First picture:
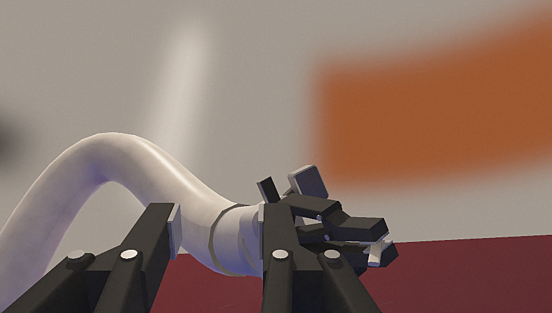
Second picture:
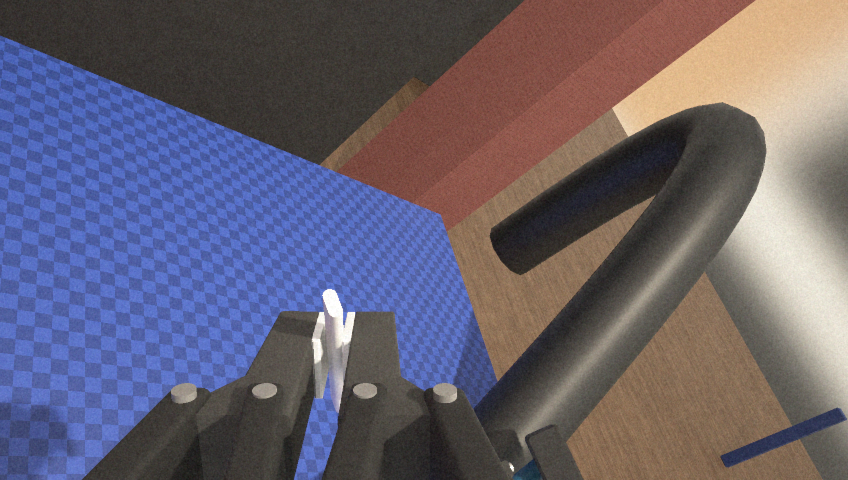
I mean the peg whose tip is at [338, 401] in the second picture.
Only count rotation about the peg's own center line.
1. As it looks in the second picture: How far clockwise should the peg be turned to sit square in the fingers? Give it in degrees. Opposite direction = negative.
22
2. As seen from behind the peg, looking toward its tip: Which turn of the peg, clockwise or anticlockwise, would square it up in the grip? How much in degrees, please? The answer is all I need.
22° clockwise
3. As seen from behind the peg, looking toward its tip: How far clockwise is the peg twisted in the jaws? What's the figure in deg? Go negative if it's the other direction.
-22
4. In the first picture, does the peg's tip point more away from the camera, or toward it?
Toward
